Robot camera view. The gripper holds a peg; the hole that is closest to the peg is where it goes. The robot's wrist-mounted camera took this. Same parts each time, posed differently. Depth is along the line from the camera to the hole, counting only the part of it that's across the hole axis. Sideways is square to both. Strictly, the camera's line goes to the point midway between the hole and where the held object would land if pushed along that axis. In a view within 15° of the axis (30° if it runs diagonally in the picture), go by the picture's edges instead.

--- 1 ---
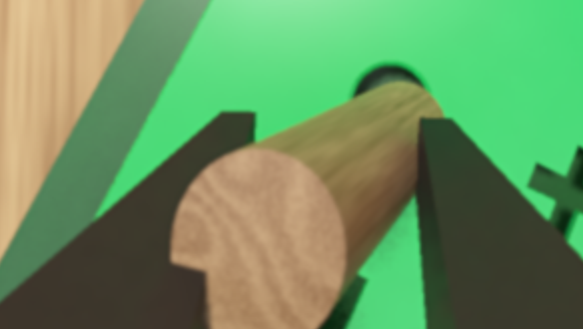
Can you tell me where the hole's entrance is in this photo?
(390, 105)

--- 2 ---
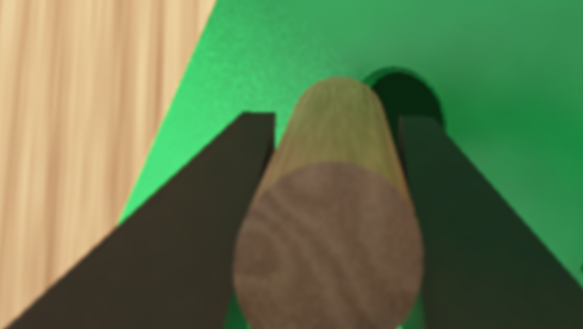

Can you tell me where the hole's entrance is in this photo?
(395, 125)

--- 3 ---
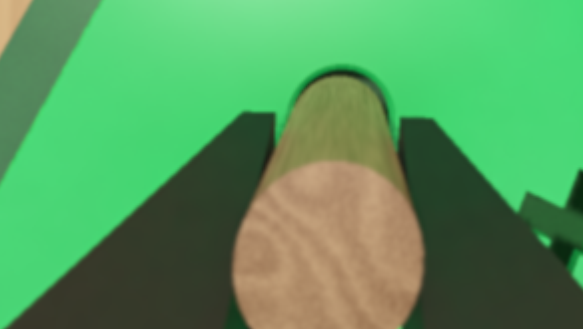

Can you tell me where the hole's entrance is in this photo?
(340, 120)

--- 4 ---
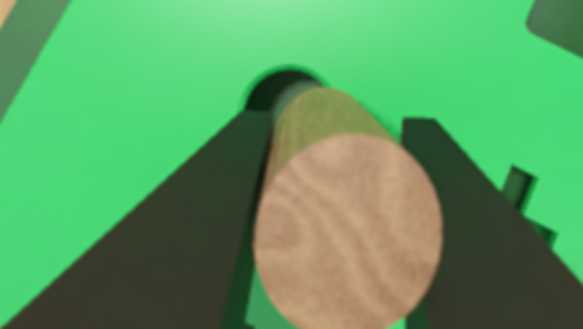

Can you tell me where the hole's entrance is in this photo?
(287, 117)
